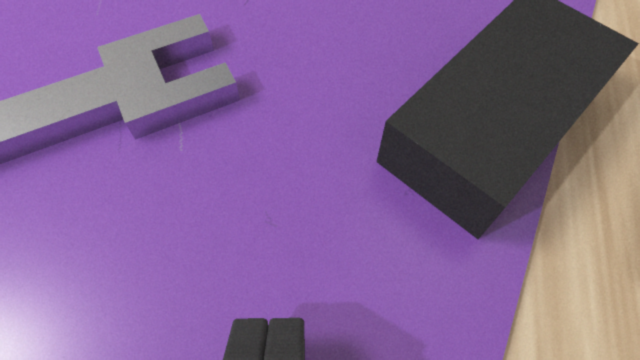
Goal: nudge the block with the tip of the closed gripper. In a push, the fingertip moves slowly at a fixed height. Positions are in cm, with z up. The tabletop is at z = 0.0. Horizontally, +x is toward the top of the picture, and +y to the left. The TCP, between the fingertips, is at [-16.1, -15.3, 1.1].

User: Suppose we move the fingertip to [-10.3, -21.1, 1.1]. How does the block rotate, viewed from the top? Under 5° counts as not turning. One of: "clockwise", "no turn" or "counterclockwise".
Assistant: no turn

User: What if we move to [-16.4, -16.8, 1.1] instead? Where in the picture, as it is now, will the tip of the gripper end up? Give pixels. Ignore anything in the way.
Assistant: [335, 356]
